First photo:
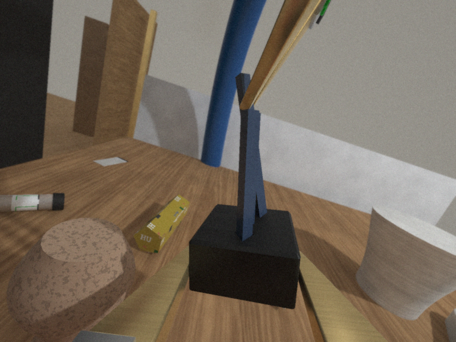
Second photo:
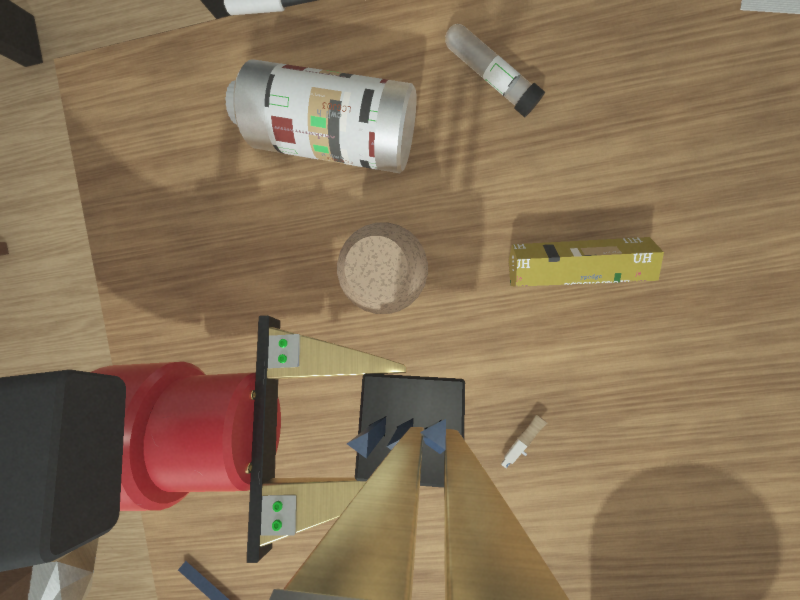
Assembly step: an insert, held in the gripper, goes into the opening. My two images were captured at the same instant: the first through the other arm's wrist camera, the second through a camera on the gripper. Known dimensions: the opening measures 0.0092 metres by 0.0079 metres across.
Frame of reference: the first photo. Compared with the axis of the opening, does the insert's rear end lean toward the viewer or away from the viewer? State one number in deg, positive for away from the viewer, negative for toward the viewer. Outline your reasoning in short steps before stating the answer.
If it were straight, the insert would be seen about 67° from end-on
It's seen about 66° from end-on
Its rear end leans 67 - 66 = 1° toward the viewer, so its tip points away from the viewer
=> -1

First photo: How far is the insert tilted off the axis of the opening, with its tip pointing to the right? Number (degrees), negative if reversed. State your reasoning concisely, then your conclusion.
Tip at [260, 214]
50 mm back along its center line: [248, 126]
If it were straight, that would be at [265, 125]
The difference has a component of 17.0 px to the left
At about 1.91 px/mm, that's 17.0 / 1.91 = 8.9 mm
Its rear end leans asin(8.9 / 50) = 10° that way, so its tip points to the right
=> 10
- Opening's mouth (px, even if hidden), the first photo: [249, 214]
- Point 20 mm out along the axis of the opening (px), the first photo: [250, 181]
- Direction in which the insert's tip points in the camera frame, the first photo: [0.15, 0.97, 0.20]
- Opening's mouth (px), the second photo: [435, 429]
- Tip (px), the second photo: [435, 444]
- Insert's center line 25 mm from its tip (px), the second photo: [435, 442]
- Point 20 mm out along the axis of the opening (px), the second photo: [437, 435]
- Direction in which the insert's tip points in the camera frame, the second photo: [0.08, 0.40, 0.91]
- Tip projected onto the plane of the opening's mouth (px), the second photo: [435, 444]
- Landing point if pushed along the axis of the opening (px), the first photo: [260, 215]

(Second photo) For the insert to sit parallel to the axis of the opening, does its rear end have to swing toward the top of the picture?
No
